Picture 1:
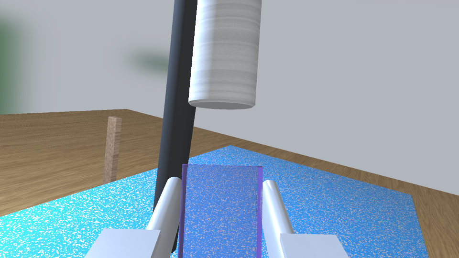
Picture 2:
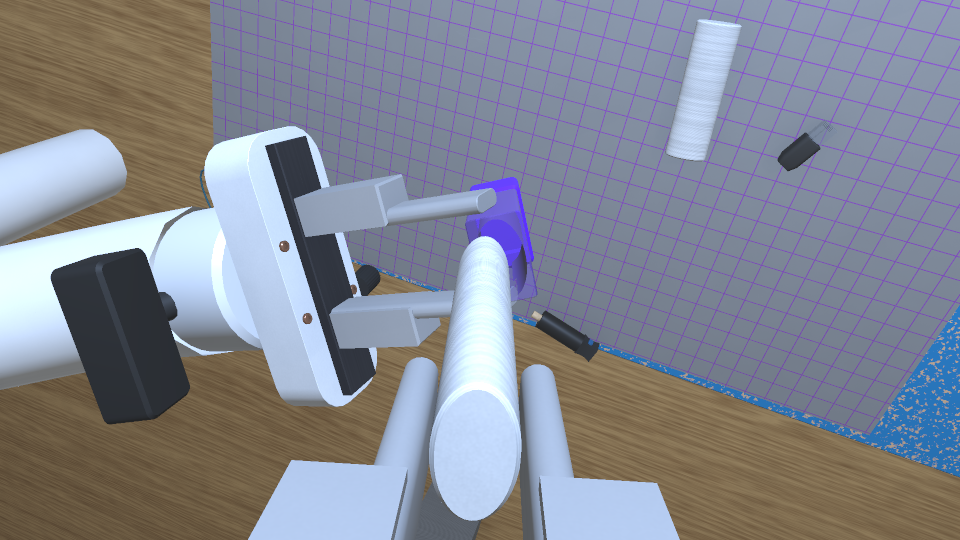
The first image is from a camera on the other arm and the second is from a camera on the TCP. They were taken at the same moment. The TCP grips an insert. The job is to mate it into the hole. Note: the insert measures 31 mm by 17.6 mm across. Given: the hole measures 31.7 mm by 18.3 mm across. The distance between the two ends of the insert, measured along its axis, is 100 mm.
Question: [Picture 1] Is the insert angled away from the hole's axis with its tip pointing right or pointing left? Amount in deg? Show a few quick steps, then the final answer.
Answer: Tip at [220, 105]
50 mm back along its center line: [229, 2]
If it were straight, that would be at [224, 2]
The difference has a component of 4.5 px right
At about 2.12 px/mm, that's 4.5 / 2.12 = 2.1 mm
Its back end leans asin(2.1 / 50) = 2° that way, so its tip points left
Answer: left, 2°
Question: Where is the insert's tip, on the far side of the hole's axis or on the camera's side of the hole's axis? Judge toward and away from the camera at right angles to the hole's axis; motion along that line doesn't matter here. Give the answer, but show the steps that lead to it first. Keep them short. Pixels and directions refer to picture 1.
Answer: Picture 1: tip at [220, 105], hole at [222, 165]
Picture 2: tip at [483, 279], hole at [501, 259]
Let g be the gap along the axis, d the offset away from picture 1's camera, and s the offset to the right in picture 1
s ≈ -1.8 mm
In picture 1 it looks 26.5 mm out along the axis: 1.0 g - 0.01 d = 26.5
In picture 2 it looks -6.5 mm across the axis (right is positive): 0.98 d + 0.19 s = -6.5
Solving: g = 26.4 mm, d = -6.3 mm
Answer: camera's side
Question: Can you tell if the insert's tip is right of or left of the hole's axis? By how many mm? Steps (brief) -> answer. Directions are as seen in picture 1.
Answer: Tip at [220, 105], hole at [222, 165]
Gap along the axis ≈ 26.4 mm
Pushed straight in, it lands at [218, 165]
Its miss has a component of 3.9 px left
Scale that way ≈ 2.23 px/mm
Offset = 3.9 / 2.23 = 1.7 mm
Answer: left, 1.7 mm
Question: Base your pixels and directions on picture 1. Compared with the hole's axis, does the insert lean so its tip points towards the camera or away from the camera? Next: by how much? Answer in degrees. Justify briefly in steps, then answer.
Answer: Tip at [220, 105]
50 mm back along its center line: [229, 2]
If it were straight, that would be at [224, 2]
The difference has a component of 0.2 px towards the camera
At about 1.16 px/mm, that's 0.2 / 1.16 = 0.2 mm
Its back end leans asin(0.2 / 50) = 0° that way
Answer: 0°
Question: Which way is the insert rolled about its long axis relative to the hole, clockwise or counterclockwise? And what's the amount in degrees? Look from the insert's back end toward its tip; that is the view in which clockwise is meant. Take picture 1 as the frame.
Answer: clockwise, 16°
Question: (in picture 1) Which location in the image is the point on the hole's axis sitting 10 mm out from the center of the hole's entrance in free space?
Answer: [223, 143]
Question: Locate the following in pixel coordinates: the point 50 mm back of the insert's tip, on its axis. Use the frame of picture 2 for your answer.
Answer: [480, 343]
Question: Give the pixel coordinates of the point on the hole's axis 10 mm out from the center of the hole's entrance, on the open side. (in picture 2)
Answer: [502, 267]
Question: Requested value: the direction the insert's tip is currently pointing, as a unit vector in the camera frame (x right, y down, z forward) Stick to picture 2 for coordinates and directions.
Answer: [0.02, -0.32, 0.95]
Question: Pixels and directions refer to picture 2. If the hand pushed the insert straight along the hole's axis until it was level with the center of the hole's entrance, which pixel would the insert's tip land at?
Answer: [484, 259]
